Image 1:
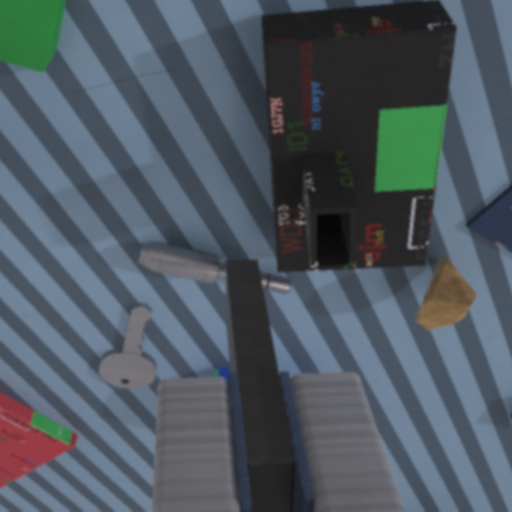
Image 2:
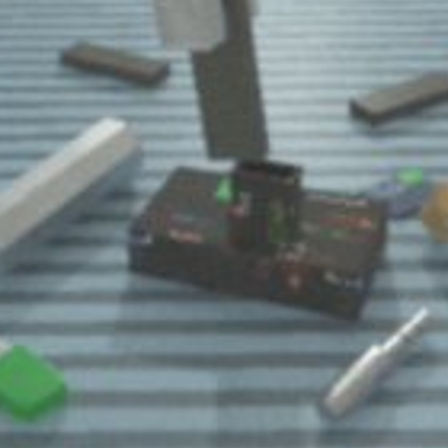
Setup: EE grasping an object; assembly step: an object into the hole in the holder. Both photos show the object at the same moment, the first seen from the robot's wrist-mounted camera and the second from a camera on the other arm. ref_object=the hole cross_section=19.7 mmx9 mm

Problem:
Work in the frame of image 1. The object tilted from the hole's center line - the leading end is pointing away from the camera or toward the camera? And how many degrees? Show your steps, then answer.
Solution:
If it were straight, the object would be seen about 47° from end-on
It's seen about 36° from end-on
Its rear end leans 47 - 36 = 11° toward the camera, so its leading end points away from the camera
So: 11 degrees away
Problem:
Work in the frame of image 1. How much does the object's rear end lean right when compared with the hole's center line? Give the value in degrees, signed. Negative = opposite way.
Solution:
+6
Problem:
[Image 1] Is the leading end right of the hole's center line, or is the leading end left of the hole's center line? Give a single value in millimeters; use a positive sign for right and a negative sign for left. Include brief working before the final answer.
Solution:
Leading end at (241, 289), hole at (333, 240)
Gap along the axis ≈ 17.8 mm
Pushed straight in, it lands at (241, 241)
Its miss has a component of 92.1 px left
Scale that way ≈ 3.64 px/mm
Offset = 92.1 / 3.64 = 25.3 mm
So: -25.3
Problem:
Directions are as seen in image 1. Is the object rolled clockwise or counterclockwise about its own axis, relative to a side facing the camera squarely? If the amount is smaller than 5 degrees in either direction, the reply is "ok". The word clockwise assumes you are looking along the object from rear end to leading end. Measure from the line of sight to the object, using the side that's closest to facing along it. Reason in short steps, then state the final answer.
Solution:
Across its leading end, its midline runs from (227, 289) to (255, 289)
Square to the camera, that would run from (227, 291) to (255, 287)
So it's rolled about 7° clockwise
So: Clockwise
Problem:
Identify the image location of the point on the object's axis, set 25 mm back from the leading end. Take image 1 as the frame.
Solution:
(250, 357)
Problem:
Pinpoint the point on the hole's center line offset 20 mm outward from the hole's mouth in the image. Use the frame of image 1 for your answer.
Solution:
(342, 295)
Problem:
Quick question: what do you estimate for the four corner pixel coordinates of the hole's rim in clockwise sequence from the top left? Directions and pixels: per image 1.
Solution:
(316, 214), (350, 212), (349, 265), (317, 266)
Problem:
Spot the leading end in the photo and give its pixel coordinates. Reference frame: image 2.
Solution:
(239, 157)
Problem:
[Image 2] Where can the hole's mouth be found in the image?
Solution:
(266, 168)
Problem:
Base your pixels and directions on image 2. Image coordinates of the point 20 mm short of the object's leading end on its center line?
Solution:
(229, 98)
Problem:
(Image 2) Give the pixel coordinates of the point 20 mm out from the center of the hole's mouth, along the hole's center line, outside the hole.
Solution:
(267, 117)
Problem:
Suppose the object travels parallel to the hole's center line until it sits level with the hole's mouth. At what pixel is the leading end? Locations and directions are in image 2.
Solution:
(239, 204)
